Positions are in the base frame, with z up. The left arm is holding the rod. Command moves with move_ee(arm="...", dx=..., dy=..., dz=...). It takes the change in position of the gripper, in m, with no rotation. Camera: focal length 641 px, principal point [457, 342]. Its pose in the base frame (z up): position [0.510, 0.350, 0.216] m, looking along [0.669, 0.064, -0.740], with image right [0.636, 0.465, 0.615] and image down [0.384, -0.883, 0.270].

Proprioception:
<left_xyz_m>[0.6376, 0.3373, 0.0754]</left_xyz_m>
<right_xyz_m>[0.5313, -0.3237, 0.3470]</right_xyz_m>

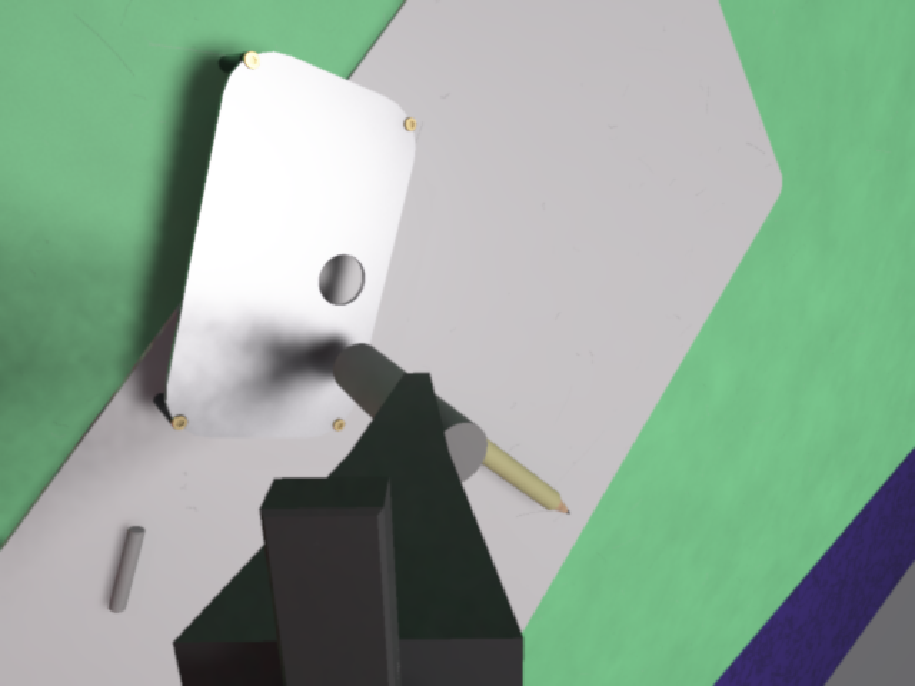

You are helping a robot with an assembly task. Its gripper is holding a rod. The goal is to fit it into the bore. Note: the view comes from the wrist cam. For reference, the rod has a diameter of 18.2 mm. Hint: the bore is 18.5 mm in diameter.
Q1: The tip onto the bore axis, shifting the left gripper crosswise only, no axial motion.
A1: move_ee(arm="left", dx=-0.0146, dy=0.0244, dz=0.0000)
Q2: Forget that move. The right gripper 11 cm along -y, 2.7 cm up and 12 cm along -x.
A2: move_ee(arm="right", dx=-0.1200, dy=-0.1100, dz=0.0270)
